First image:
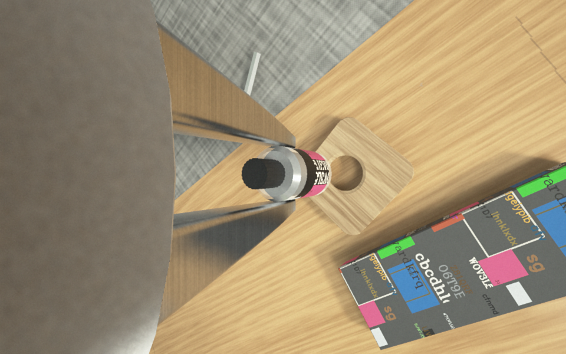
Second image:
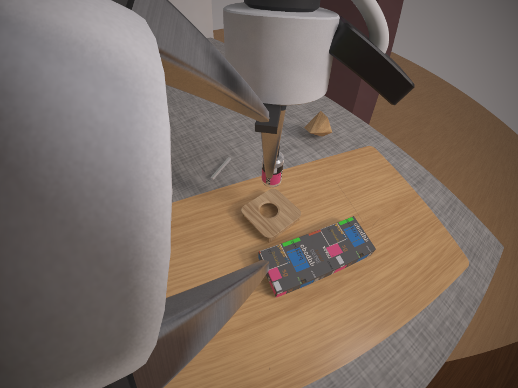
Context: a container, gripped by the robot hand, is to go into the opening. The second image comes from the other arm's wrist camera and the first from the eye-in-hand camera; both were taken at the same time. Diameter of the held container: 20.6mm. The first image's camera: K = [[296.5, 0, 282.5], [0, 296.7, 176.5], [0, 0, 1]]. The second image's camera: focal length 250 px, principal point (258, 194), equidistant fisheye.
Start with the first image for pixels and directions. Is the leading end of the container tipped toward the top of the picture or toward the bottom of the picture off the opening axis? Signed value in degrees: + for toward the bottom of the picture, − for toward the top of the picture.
0

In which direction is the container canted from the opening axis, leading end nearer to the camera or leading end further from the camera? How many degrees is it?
0°
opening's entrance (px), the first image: (344, 173)
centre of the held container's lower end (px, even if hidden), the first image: (312, 173)
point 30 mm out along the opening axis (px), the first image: (327, 173)
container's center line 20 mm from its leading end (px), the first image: (292, 173)
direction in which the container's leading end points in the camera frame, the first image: [0.48, -0.01, 0.88]
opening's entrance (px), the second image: (268, 209)
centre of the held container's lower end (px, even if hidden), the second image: (271, 181)
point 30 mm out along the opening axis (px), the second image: (270, 193)
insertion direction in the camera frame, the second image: [-0.02, 0.64, 0.77]
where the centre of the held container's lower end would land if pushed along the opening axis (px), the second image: (268, 209)
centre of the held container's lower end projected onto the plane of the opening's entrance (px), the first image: (344, 173)
